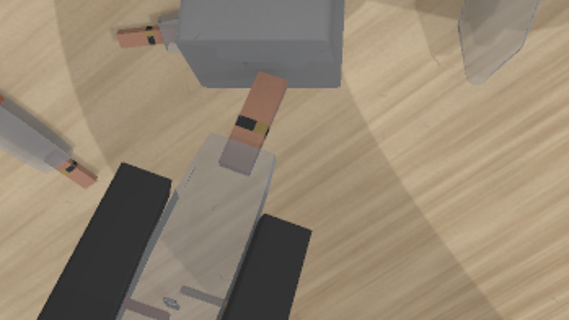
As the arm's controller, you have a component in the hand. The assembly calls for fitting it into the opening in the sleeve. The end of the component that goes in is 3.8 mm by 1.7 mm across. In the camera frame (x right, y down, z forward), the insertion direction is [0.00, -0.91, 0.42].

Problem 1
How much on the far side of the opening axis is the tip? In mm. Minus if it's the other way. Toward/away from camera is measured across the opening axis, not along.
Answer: 1
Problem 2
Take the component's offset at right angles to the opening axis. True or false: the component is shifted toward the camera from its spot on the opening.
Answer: False
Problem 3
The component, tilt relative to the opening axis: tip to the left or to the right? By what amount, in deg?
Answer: Right, 18 degrees
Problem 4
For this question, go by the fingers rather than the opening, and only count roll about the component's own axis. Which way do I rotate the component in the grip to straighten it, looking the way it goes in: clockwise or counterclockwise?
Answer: clockwise
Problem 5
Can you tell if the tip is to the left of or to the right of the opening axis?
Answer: Right
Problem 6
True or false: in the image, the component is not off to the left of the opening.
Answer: True
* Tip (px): (273, 78)
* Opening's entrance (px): (262, 65)
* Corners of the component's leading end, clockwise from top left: (258, 70), (287, 80), (288, 85), (259, 75)
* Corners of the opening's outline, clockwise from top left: (242, 62), (278, 62), (281, 68), (246, 68)
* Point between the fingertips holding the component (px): (214, 204)
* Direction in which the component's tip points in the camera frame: [0.30, -0.84, 0.46]
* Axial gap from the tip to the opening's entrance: 1 mm
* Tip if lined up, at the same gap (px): (261, 73)
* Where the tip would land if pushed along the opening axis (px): (274, 70)
